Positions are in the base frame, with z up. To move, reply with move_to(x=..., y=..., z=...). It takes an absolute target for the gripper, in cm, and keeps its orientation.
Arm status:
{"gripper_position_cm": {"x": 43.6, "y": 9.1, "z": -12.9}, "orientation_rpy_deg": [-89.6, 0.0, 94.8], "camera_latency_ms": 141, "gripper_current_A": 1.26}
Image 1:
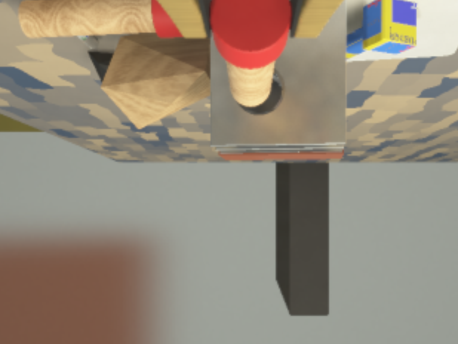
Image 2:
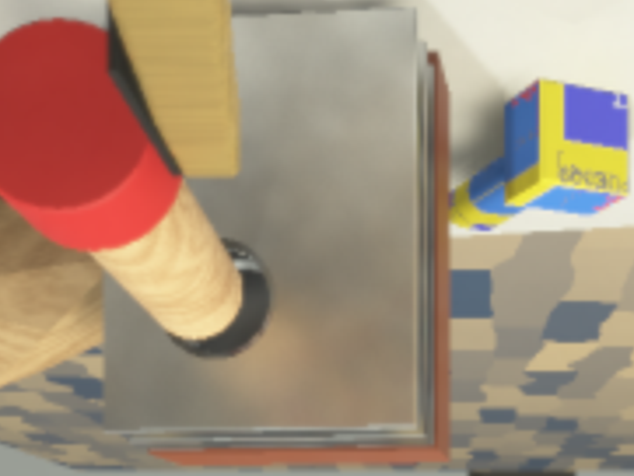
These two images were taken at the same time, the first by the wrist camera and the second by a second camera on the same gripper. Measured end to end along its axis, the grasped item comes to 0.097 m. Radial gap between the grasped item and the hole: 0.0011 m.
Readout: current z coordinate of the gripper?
-12.9 cm
